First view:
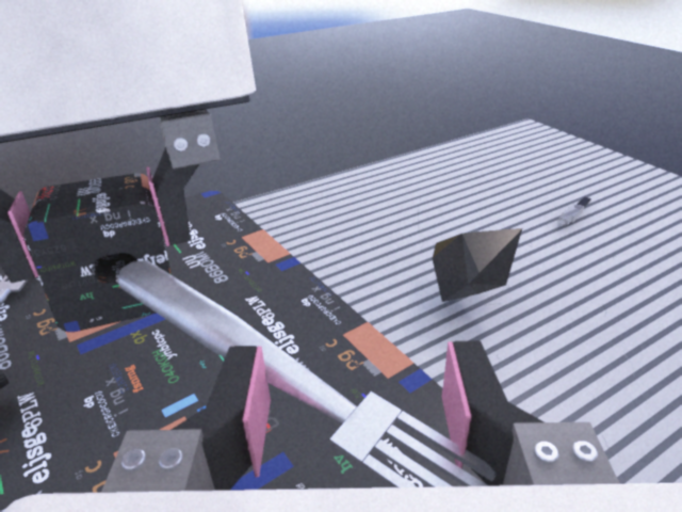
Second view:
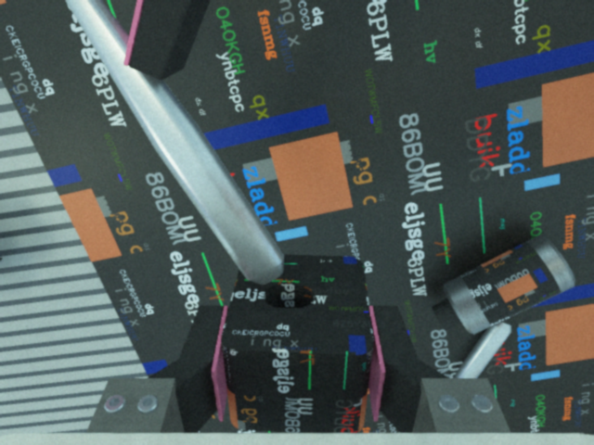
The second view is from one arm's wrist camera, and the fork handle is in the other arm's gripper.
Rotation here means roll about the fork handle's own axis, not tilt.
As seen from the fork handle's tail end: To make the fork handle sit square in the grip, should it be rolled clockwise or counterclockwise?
counterclockwise

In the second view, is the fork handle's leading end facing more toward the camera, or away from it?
away
